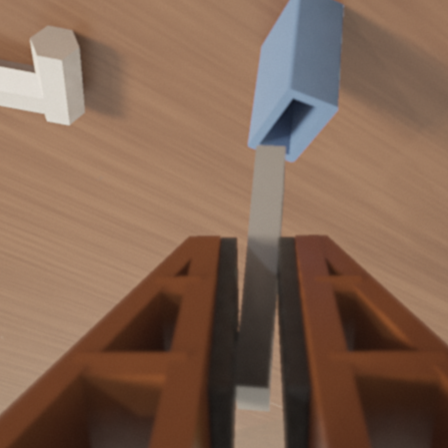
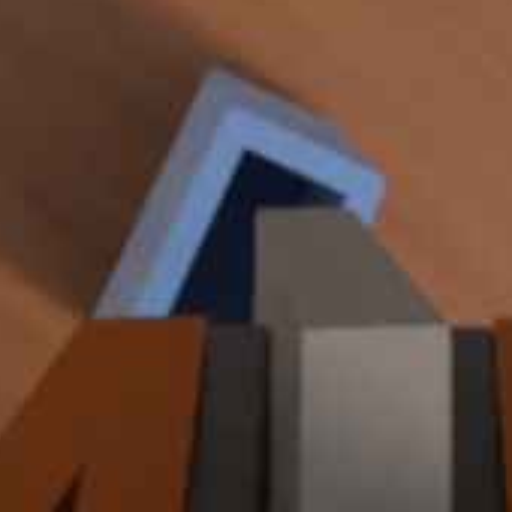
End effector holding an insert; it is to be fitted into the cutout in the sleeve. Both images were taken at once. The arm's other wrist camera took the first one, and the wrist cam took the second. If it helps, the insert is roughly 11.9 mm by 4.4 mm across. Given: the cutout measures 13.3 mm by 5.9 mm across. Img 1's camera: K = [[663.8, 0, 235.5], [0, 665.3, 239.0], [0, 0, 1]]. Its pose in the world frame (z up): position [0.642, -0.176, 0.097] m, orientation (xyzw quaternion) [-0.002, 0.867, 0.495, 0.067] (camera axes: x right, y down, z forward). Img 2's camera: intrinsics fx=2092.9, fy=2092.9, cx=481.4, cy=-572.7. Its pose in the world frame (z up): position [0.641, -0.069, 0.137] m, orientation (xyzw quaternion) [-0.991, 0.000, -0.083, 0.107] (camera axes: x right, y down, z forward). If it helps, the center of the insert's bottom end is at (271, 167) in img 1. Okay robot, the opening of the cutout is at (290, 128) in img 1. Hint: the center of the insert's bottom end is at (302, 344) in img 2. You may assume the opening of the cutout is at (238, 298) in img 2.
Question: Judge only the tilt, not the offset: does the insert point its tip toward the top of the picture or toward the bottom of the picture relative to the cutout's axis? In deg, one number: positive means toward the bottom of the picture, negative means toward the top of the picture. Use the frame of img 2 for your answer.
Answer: +3
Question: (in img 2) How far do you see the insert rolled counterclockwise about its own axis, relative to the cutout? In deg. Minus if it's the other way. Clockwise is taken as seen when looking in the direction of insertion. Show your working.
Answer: Across its tip, its midline runs from (254, 345) to (349, 342)
Matched to the cutout, that would run from (259, 323) to (345, 364)
So it's rolled about 25° counterclockwise
Answer: +25
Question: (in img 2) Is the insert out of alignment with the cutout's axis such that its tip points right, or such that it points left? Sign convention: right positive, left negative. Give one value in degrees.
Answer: +1
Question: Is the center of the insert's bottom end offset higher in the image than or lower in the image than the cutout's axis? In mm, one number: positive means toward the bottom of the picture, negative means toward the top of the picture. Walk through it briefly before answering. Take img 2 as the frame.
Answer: Tip at (302, 344), cutout at (238, 298)
Gap along the axis ≈ 8.8 mm
Pushed straight in, it lands at (287, 307)
Its miss has a component of 10.4 px toward the bottom of the picture
Scale that way ≈ 21.12 px/mm
Offset = 10.4 / 21.12 = 0.5 mm
Answer: +0.5
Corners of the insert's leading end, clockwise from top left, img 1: (256, 145), (285, 146), (284, 188), (258, 187)
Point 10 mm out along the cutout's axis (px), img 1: (286, 176)
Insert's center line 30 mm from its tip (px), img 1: (256, 348)
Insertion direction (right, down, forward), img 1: [0.12, -0.86, 0.50]
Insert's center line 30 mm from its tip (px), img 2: (355, 489)
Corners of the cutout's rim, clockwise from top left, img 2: (244, 146), (348, 195), (232, 455), (124, 405)
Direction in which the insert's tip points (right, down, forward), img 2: [-0.14, 0.26, 0.96]
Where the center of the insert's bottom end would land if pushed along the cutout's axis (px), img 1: (276, 125)
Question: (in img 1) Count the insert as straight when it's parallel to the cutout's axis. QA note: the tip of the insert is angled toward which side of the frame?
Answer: Left
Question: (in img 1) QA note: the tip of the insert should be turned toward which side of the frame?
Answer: Right
